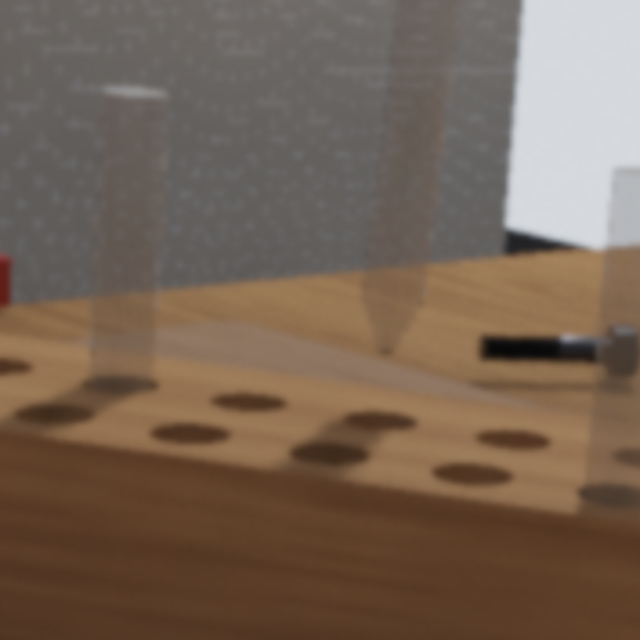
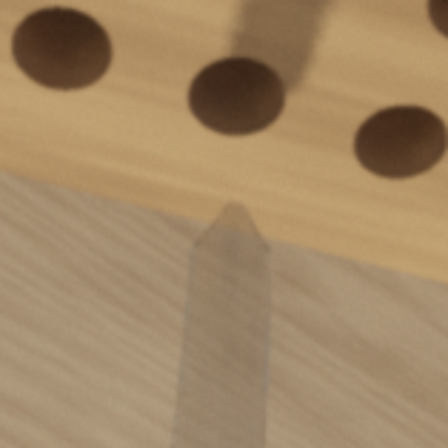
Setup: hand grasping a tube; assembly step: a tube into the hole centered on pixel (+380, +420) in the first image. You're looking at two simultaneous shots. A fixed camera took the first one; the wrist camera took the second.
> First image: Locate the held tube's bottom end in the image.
(385, 352)

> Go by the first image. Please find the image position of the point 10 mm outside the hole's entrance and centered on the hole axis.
(384, 361)

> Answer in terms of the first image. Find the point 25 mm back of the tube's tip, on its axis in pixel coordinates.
(403, 206)

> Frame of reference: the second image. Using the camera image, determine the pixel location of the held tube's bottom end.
(234, 208)

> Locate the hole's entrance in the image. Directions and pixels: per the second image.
(236, 97)

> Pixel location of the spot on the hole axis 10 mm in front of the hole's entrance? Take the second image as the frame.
(237, 149)

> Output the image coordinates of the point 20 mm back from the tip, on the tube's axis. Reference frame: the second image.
(226, 324)

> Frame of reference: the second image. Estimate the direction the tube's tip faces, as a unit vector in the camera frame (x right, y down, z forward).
[0.06, -0.75, 0.66]

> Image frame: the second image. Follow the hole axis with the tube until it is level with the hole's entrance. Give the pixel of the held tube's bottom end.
(234, 162)

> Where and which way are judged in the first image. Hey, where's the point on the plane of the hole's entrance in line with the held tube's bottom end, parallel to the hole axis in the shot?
(382, 404)

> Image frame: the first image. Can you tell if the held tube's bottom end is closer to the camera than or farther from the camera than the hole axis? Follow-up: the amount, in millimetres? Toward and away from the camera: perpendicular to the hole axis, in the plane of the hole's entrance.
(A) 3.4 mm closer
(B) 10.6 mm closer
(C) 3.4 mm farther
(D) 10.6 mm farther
D

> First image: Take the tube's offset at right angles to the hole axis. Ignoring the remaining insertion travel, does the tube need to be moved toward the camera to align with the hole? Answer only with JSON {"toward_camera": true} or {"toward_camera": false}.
{"toward_camera": true}

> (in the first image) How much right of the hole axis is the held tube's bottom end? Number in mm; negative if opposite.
0.1

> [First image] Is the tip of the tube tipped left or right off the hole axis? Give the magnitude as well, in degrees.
2.9° left

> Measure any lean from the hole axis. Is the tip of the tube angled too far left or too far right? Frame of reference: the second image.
Too far right

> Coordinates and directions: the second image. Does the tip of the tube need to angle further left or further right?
Further left
